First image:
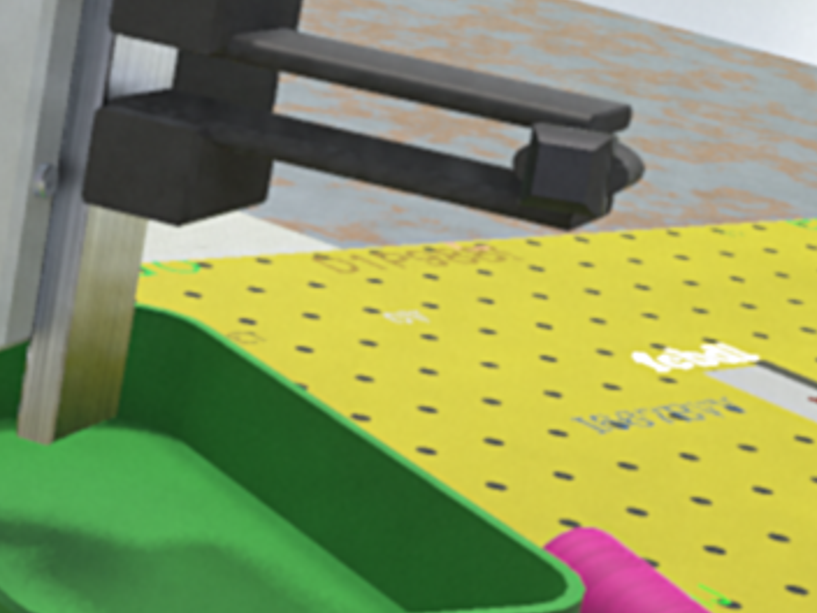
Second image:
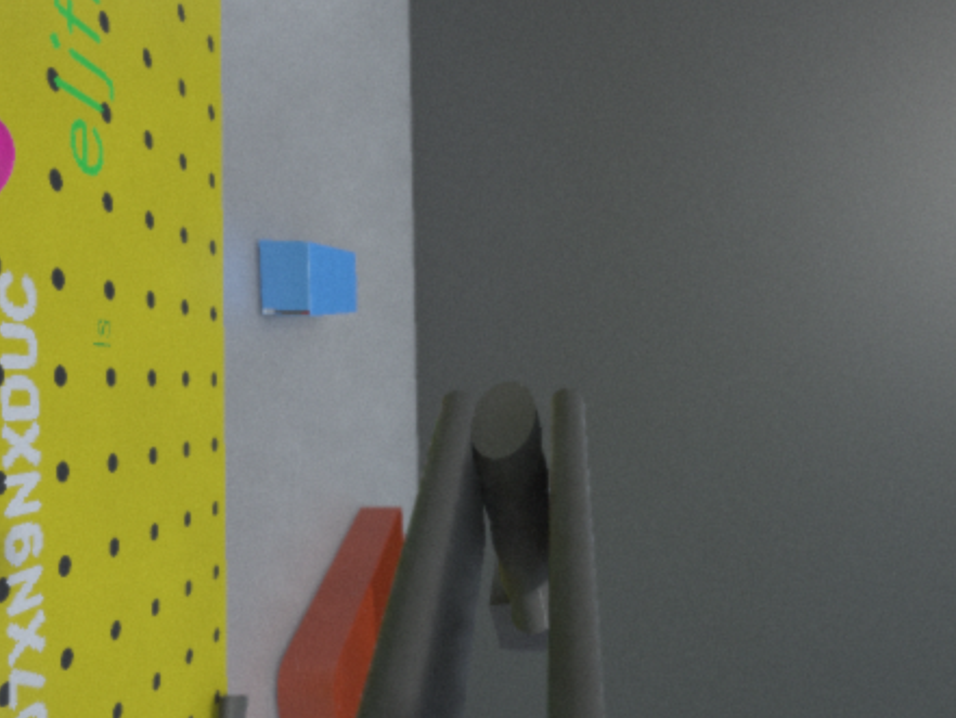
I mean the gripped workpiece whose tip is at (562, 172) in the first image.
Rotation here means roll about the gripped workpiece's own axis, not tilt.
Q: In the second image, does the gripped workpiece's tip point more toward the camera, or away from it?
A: Away

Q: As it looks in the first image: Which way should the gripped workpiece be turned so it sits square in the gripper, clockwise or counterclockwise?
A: Clockwise

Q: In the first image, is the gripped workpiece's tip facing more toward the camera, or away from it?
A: Toward
